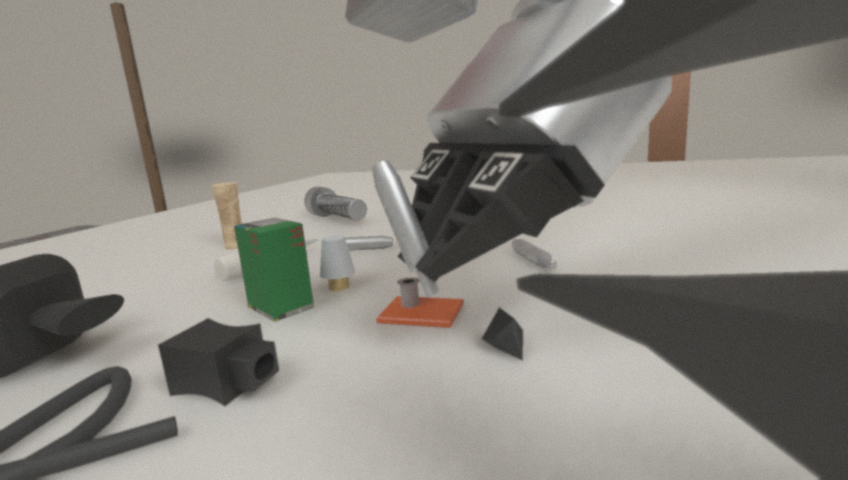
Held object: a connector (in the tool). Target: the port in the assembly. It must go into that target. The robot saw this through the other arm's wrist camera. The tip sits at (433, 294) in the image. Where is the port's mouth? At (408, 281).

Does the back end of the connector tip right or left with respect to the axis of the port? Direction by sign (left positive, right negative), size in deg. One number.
+18

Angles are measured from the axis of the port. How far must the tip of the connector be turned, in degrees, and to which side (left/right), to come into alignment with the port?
18 degrees, left

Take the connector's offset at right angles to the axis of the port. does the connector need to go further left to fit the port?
yes

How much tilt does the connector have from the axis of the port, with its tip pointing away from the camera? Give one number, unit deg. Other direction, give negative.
-11

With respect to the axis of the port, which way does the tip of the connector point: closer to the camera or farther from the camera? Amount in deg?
11 degrees closer

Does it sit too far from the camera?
No.

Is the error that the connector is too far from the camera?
No
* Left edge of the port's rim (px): (402, 281)
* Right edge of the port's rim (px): (414, 280)
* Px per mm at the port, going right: 2.1
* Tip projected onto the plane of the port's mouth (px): (435, 323)
